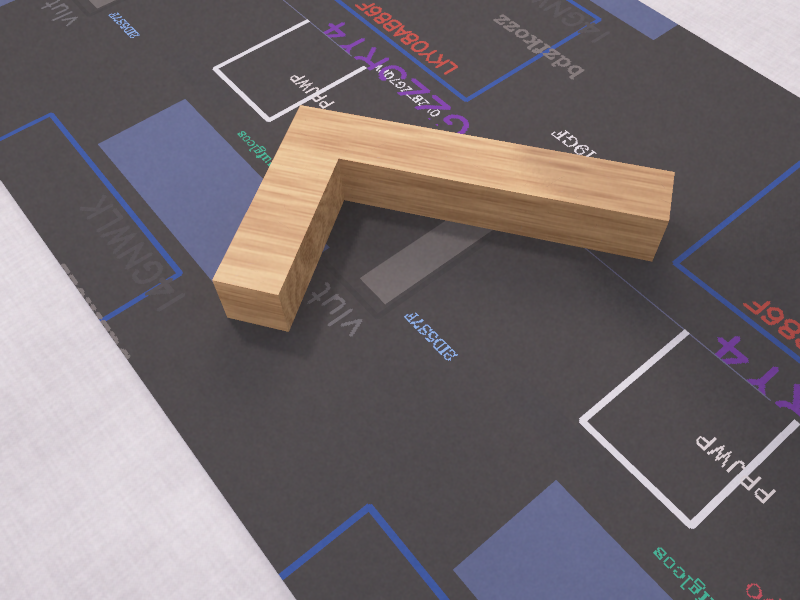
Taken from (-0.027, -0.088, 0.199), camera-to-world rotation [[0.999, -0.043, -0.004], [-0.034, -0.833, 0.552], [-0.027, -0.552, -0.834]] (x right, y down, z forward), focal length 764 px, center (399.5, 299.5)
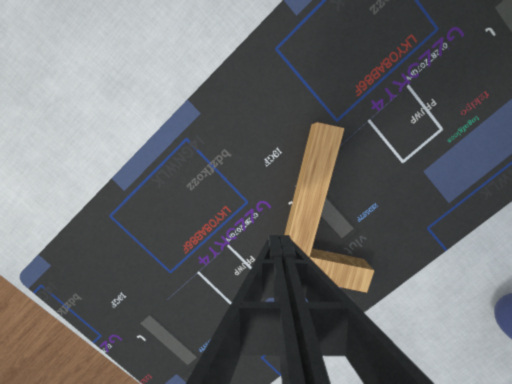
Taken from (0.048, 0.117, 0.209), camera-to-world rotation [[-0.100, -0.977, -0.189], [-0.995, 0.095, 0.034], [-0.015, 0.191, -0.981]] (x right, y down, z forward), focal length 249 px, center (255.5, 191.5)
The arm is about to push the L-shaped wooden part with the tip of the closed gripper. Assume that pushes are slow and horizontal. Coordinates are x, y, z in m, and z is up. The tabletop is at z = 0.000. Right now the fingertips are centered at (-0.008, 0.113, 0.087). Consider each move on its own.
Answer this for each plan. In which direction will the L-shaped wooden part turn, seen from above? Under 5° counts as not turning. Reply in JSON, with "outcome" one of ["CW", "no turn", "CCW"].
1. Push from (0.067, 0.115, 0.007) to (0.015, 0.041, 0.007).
{"outcome": "CW"}
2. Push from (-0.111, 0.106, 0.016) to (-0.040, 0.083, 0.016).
{"outcome": "no turn"}
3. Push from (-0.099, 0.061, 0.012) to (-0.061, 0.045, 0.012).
{"outcome": "CCW"}
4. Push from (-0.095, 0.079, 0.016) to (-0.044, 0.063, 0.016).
{"outcome": "CCW"}
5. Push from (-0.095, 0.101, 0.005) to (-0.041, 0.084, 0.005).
{"outcome": "no turn"}
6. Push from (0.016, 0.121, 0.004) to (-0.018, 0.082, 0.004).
{"outcome": "no turn"}
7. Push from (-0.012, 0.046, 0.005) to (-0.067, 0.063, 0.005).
{"outcome": "CW"}
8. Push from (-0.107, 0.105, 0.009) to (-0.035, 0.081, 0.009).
{"outcome": "no turn"}
